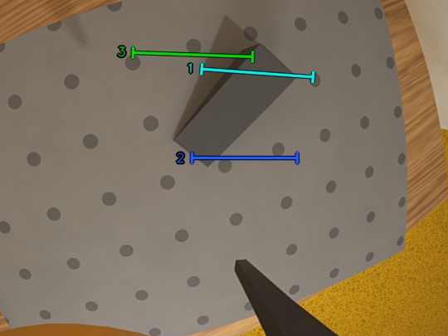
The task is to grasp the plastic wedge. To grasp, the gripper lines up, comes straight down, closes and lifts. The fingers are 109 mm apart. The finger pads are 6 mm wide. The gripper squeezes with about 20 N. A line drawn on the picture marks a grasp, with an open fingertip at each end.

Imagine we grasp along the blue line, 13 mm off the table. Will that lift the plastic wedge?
No.
